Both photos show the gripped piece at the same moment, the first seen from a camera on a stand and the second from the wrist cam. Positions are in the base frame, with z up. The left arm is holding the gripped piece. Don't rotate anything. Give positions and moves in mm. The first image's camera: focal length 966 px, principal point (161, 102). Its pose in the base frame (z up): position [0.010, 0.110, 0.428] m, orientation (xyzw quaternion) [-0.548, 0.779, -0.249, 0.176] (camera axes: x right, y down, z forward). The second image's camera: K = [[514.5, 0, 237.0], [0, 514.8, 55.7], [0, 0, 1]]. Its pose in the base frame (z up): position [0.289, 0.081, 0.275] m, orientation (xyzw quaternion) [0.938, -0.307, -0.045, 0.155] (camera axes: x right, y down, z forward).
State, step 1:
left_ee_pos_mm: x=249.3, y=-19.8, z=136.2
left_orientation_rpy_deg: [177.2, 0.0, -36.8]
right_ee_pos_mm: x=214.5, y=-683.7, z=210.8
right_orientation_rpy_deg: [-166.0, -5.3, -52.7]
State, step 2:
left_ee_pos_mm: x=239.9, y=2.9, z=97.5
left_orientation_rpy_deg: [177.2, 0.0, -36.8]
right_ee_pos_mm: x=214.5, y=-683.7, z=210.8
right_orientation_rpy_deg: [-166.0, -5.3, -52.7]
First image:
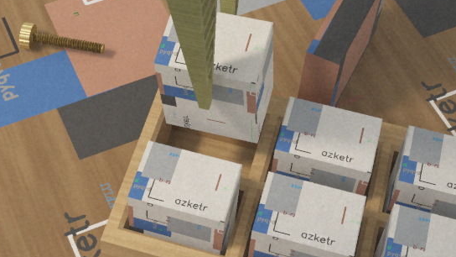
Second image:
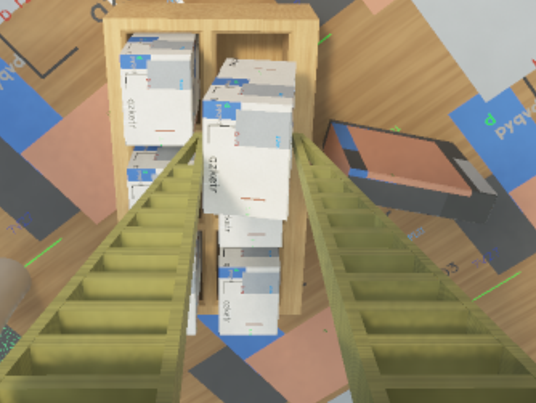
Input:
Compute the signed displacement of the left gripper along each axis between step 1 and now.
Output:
x=-9.4, y=22.7, z=-38.7
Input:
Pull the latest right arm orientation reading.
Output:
[-166.0, -5.3, -52.7]
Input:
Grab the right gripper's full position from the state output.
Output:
x=214.5, y=-683.7, z=210.8
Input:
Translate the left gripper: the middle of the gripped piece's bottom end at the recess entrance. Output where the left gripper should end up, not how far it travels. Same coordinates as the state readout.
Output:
x=239.6, y=7.6, z=77.4
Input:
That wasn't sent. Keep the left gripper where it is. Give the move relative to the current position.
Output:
x=0.0, y=0.0, z=0.0
